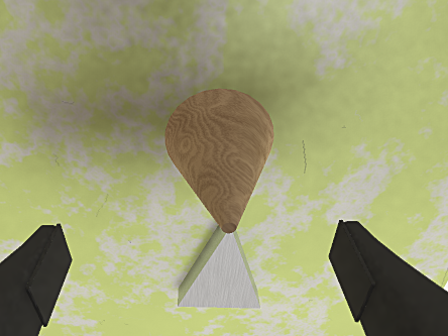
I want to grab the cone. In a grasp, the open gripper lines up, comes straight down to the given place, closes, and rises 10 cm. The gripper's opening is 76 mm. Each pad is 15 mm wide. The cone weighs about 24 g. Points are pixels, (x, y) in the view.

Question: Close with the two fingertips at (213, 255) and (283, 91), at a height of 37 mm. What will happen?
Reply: It's held firmly, and lifts cleanly.
